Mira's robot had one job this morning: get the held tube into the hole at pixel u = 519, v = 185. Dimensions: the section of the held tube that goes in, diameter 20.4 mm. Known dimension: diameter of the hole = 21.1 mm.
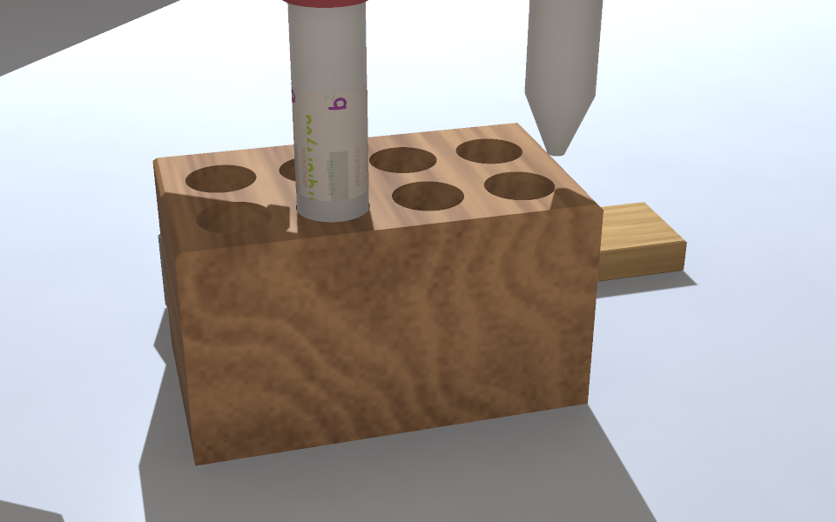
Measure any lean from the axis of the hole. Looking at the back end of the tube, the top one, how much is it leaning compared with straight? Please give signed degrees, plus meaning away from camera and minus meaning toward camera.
+2°

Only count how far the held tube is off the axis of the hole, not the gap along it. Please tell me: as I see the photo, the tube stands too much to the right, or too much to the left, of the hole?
Too much to the right

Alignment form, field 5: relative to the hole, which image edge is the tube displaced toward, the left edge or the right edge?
Right edge

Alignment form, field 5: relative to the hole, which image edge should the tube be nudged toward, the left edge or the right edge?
Left edge

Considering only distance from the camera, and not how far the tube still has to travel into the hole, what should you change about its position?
Move it closer to the camera

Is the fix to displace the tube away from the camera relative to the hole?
No

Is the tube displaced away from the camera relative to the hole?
Yes
